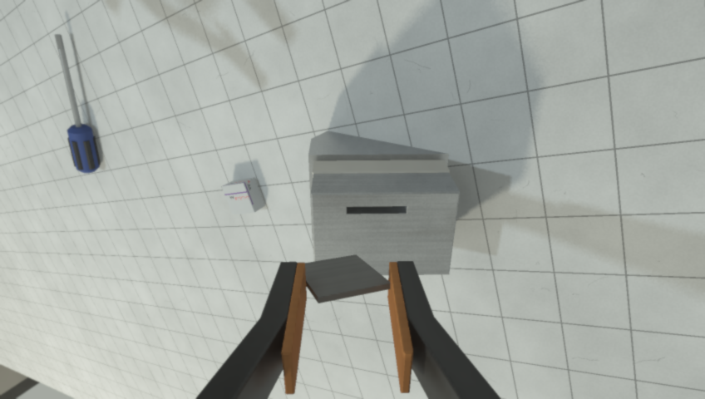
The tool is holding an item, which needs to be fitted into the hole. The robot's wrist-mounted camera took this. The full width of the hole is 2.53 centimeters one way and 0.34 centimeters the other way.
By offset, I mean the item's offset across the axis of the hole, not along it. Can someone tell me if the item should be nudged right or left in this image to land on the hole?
It should be nudged right.
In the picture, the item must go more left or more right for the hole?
More right
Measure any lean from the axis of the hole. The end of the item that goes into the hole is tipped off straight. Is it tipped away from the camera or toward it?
away
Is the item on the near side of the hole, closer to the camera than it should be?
No
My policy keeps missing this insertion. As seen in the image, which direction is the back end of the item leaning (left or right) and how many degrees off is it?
Right, 19 degrees
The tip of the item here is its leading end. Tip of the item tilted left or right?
Left
